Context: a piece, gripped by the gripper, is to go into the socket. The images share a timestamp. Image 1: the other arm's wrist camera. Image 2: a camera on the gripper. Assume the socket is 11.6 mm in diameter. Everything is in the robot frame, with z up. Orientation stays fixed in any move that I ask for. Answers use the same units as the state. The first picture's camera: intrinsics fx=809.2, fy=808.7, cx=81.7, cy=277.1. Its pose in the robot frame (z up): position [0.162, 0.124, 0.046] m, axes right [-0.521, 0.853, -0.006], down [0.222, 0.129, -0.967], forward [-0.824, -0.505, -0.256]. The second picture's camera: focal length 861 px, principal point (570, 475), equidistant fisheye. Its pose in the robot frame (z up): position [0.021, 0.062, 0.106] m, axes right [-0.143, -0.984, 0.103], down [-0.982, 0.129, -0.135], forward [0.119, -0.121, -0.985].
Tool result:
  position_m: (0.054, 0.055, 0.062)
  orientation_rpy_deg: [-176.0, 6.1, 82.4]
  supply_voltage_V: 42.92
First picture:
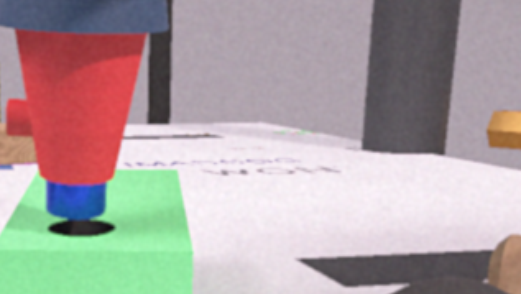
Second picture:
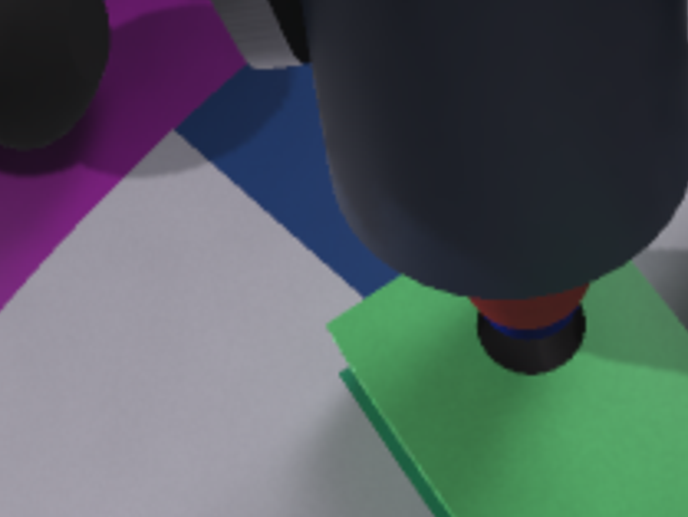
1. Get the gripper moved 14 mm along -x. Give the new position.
(0.040, 0.055, 0.062)
